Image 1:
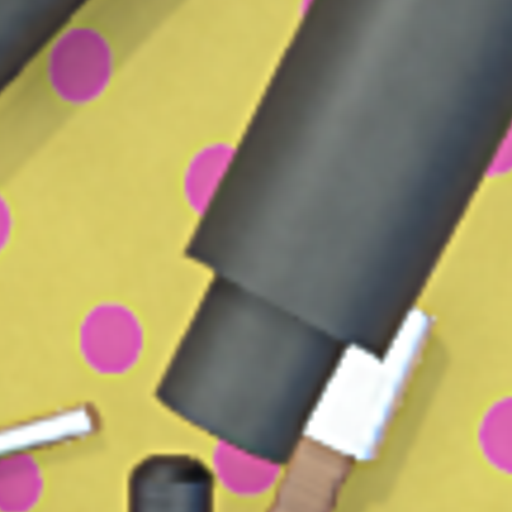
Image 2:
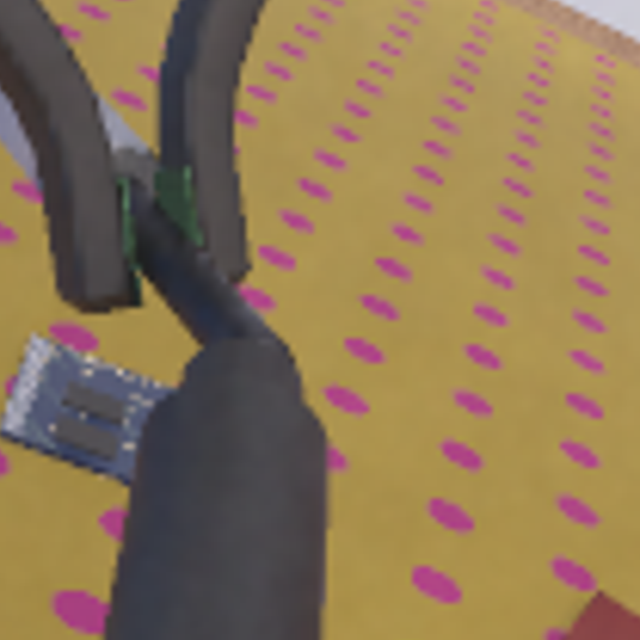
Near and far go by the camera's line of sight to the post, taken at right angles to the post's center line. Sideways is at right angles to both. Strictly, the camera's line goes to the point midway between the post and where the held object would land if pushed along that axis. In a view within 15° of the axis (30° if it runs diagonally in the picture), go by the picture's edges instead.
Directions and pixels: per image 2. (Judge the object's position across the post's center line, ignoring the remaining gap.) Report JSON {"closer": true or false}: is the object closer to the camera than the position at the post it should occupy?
{"closer": true}

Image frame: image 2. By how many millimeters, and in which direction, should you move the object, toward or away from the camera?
2.7 mm away from the camera

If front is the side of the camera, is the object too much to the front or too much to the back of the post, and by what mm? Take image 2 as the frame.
Too much to the front, 2.7 mm.

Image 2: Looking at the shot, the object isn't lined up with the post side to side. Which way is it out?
Left

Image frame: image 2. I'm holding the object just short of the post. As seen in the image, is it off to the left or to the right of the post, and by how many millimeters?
To the left, 2.7 mm

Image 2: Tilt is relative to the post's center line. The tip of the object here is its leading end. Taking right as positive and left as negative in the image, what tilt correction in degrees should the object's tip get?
-24°

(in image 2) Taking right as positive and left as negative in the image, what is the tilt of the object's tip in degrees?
24°
